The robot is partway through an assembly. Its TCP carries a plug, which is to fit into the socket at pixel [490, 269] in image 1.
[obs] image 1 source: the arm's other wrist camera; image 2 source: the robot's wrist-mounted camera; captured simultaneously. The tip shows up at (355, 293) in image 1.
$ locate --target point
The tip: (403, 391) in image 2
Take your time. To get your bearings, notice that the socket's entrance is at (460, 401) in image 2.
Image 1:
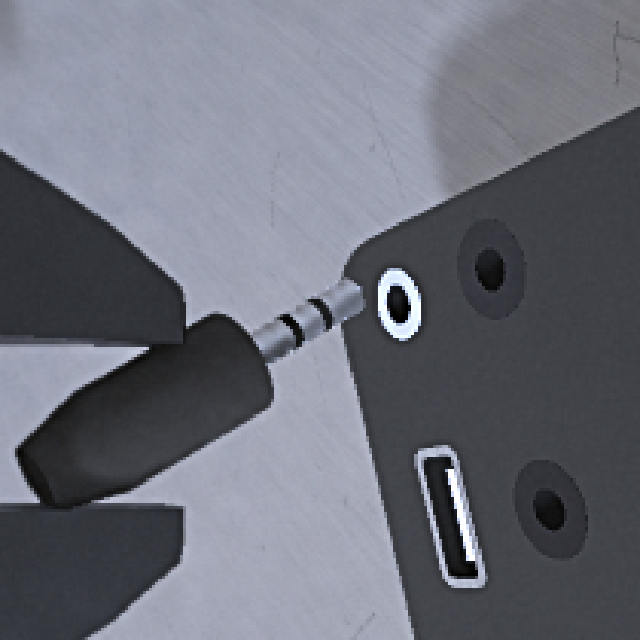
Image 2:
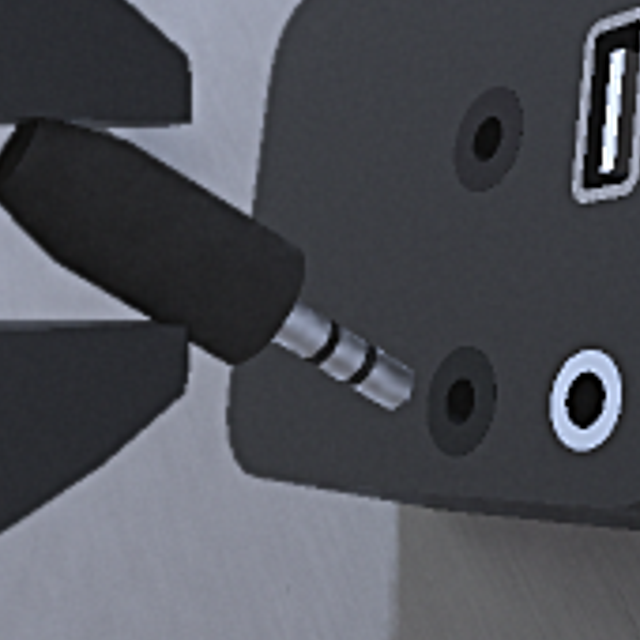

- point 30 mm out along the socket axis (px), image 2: (131, 335)

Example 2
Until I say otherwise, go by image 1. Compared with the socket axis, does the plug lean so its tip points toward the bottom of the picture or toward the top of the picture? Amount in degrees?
up, 18 degrees

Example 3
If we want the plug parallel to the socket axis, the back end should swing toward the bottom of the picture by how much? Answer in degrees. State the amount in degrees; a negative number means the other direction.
-18

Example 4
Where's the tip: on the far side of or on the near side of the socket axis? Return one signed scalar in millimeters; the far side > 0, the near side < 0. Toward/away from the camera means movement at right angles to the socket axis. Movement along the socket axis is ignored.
7

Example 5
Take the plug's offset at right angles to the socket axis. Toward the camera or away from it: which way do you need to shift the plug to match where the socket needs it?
Toward

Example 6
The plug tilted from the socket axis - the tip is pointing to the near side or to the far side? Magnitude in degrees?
0 degrees

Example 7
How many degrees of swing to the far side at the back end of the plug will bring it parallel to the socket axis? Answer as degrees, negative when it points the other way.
0
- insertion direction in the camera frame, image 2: [0.94, 0.20, 0.28]
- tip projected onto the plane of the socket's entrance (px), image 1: (444, 276)
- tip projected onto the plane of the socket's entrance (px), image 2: (512, 413)
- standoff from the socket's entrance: 10 mm
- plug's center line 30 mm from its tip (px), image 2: (84, 197)
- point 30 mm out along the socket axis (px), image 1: (196, 324)
